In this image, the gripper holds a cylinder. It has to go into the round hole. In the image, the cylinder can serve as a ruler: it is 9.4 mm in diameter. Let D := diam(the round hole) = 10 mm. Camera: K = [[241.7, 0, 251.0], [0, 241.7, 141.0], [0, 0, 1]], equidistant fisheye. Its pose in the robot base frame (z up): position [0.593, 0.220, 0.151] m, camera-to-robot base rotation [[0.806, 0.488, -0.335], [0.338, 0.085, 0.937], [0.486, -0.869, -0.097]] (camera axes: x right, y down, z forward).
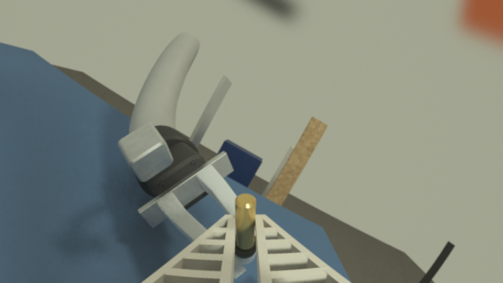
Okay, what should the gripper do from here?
Tilt the cylinder's tail end 24.6° down in the image, pivoting on its tip. Move the cylinder 0.7 mm left and 1.2 mm up in the image. Then push it straight in.
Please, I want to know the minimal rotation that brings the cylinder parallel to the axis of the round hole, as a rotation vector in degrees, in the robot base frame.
[20, 9, 12]
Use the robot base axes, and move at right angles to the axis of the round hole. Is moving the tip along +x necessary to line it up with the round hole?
no
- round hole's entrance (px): [244, 243]
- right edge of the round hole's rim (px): [253, 243]
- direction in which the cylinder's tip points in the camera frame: [-0.02, 0.87, 0.49]
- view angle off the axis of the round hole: 11.9°
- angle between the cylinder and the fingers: 76.1°
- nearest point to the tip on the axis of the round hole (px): [244, 241]
